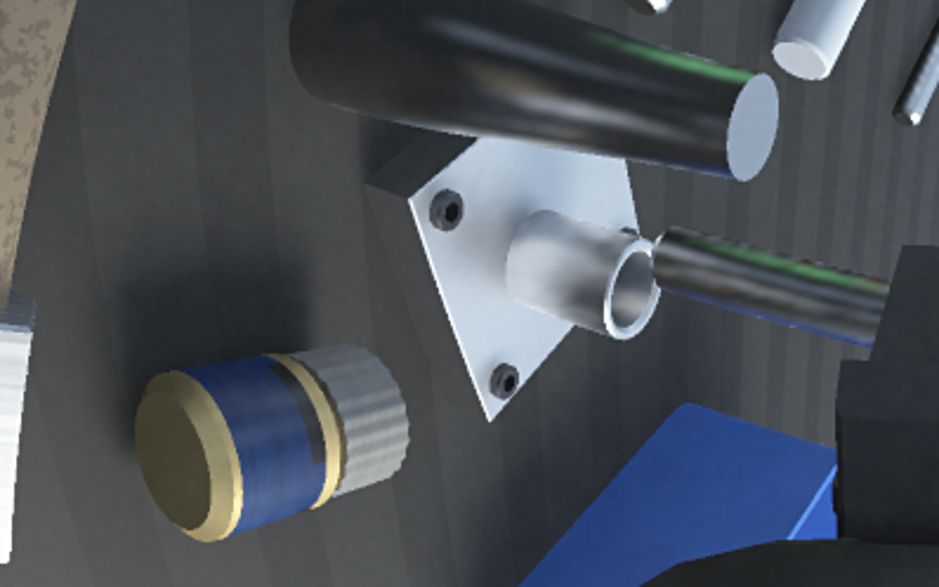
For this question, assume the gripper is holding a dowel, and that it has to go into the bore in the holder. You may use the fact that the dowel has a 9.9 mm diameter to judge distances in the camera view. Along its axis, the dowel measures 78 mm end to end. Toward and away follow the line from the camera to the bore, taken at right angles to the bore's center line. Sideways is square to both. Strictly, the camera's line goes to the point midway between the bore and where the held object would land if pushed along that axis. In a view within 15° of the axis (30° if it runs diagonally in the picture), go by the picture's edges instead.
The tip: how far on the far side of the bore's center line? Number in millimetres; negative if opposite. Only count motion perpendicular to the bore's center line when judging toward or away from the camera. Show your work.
Tip at [661, 254], bore at [635, 290]
Gap along the axis ≈ 8.2 mm
Pushed straight in, it lands at [616, 241]
Its miss has a component of 32.0 px toward the camera
Scale that way ≈ 3.2 px/mm
Offset = 32.0 / 3.2 = 10.0 mm
Final answer: -10.0

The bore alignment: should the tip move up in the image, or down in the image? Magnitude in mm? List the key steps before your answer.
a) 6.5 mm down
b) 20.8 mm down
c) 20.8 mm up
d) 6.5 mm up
Tip at [661, 254], bore at [635, 290]
Gap along the axis ≈ 8.2 mm
Pushed straight in, it lands at [616, 241]
Its miss has a component of 41.3 px up in the image
Scale that way ≈ 6.32 px/mm
Offset = 41.3 / 6.32 = 6.5 mm
Final answer: a

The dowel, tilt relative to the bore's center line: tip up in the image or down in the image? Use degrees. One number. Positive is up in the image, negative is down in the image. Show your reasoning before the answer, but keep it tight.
Tip at [661, 254]
30 mm back along its center line: [845, 305]
If it were straight, that would be at [844, 306]
The difference has a component of 0.8 px up in the image
At about 7.09 px/mm, that's 0.8 / 7.09 = 0.1 mm
Its rear end leans asin(0.1 / 30) = 0° that way
Final answer: 0
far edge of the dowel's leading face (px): [671, 258]
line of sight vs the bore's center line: 61°
